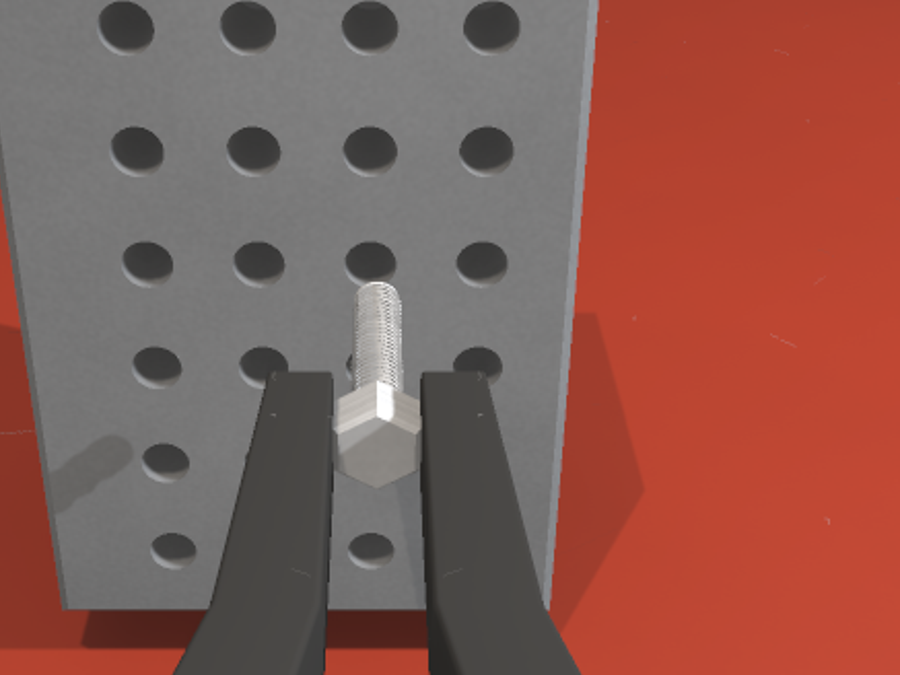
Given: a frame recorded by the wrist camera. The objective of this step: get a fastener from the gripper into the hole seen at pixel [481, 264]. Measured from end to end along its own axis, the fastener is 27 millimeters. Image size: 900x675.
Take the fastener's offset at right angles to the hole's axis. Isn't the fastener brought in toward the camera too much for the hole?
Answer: Yes
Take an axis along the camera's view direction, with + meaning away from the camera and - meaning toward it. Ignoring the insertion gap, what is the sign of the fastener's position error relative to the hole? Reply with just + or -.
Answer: -
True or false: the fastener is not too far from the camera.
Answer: True
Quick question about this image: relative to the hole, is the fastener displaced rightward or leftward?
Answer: It's displaced leftward.
